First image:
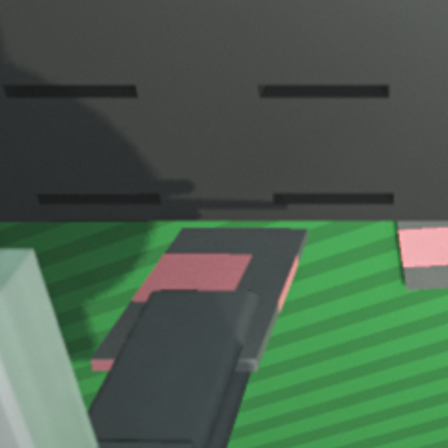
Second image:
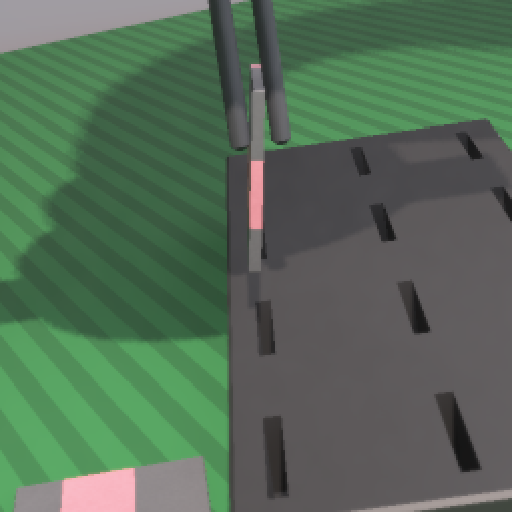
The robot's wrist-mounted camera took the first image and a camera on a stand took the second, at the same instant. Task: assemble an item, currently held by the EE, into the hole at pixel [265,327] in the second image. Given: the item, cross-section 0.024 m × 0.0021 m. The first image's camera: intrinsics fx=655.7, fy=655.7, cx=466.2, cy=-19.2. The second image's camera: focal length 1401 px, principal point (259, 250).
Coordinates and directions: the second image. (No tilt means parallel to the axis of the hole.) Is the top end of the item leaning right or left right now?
Right
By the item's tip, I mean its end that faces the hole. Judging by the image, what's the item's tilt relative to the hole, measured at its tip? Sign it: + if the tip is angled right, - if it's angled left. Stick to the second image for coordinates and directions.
-9°
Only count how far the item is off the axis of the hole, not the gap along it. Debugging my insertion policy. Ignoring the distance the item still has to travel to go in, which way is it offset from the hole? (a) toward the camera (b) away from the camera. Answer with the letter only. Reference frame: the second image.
b
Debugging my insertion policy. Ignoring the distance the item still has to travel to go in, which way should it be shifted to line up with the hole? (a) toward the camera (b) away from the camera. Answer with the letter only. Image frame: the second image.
a
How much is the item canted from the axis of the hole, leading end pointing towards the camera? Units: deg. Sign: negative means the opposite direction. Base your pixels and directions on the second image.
1
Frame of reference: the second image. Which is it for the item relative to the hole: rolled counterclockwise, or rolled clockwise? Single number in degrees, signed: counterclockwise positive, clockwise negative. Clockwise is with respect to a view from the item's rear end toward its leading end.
0
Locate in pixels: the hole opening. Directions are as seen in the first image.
(333, 198)
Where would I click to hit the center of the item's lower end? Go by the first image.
(245, 232)
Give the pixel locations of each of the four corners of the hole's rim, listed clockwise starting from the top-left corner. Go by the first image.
(272, 193), (393, 193), (394, 204), (273, 204)
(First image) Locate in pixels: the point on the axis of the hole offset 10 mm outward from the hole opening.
(324, 235)
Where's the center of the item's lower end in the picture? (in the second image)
(253, 251)
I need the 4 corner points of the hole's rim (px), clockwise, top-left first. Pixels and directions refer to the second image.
(255, 302), (270, 300), (275, 354), (258, 356)
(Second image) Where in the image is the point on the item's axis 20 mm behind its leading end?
(255, 144)
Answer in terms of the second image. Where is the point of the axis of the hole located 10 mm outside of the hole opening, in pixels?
(256, 273)
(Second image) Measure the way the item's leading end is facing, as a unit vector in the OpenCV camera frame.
[-0.02, 0.95, 0.31]
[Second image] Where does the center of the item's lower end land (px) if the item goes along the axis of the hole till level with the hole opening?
(260, 295)
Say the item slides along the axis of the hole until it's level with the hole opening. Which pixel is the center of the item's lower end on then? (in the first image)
(258, 200)
